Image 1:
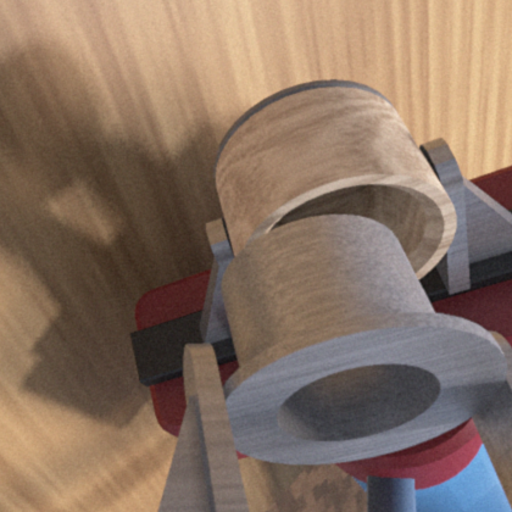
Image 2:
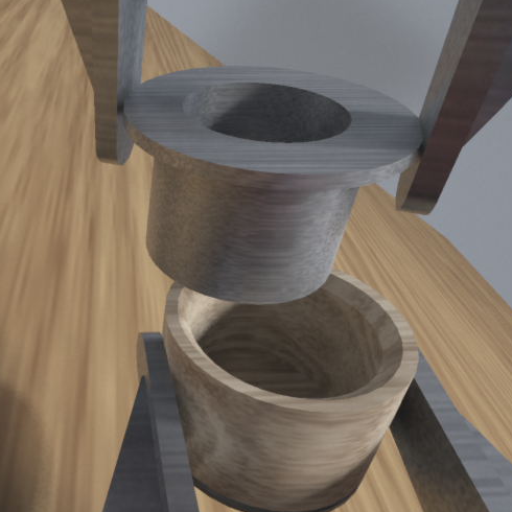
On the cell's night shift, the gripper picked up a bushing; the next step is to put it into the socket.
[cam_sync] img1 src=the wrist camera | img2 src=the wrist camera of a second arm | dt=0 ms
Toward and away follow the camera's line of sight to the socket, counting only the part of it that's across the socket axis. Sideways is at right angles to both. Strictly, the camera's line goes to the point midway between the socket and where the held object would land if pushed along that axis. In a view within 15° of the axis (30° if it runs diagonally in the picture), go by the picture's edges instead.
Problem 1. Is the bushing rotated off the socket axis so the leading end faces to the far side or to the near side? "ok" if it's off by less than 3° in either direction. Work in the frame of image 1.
ok
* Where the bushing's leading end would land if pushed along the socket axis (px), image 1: (295, 237)
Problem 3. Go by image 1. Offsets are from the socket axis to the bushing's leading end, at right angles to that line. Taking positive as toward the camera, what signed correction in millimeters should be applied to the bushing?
-8 mm
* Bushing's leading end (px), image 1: (309, 275)
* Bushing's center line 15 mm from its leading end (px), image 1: (339, 358)
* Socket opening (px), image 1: (344, 252)
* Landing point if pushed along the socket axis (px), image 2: (226, 287)
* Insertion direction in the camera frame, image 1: [-0.04, -0.73, 0.68]
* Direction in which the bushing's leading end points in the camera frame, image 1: [-0.05, -0.74, 0.68]
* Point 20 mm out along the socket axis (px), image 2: (316, 204)
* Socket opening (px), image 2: (284, 318)
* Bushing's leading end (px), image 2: (234, 246)
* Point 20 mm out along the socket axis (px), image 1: (386, 353)
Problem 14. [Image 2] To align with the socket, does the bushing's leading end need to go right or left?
Right
